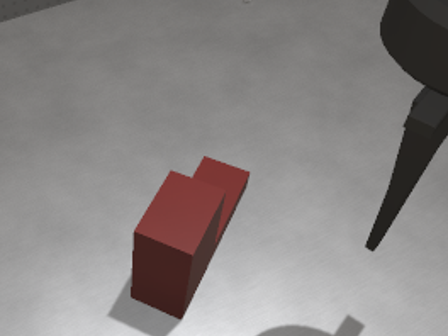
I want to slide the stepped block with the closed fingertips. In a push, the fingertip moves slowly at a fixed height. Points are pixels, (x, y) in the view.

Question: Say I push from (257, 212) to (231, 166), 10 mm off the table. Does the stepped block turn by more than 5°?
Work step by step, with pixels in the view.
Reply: In the view, it goes mostly up.
The center of mass is at (184, 235). Projected to the push's height, it's at (182, 252).
The push's line passes right of the center of mass.
Pushing up, right of the center of mass, turns it counterclockwise.
Answer: Yes.
